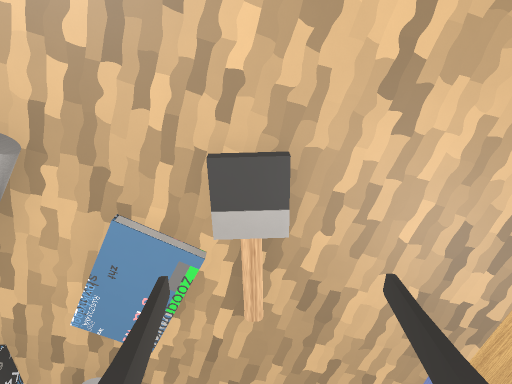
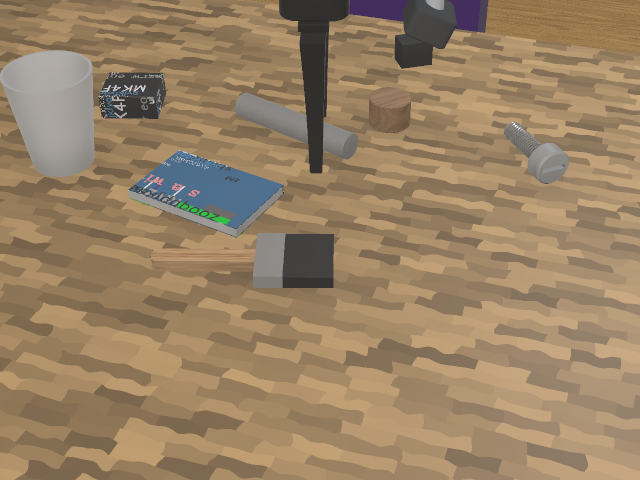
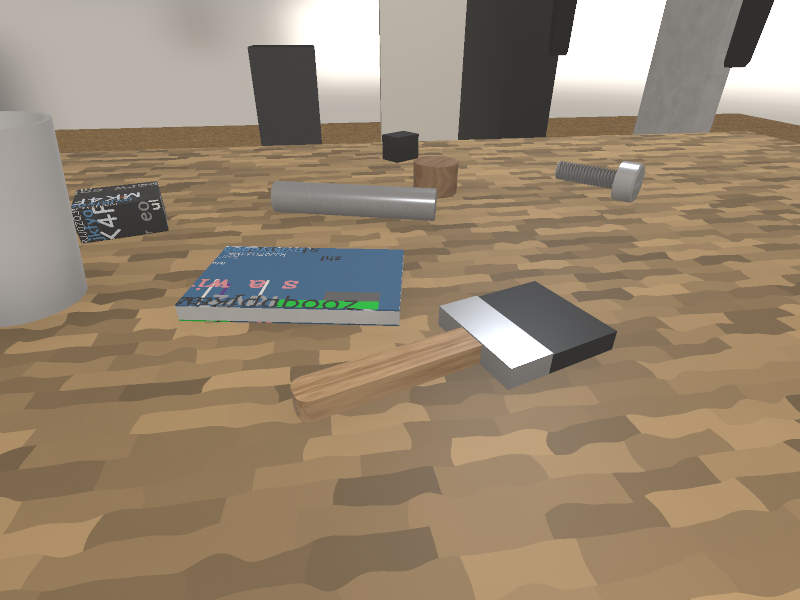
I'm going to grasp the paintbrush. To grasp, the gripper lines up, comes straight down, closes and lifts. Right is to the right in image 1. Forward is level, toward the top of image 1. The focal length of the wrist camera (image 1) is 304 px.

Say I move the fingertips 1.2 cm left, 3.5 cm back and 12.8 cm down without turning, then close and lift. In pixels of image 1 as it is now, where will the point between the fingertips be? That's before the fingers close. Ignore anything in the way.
(248, 211)

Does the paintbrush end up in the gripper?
Yes
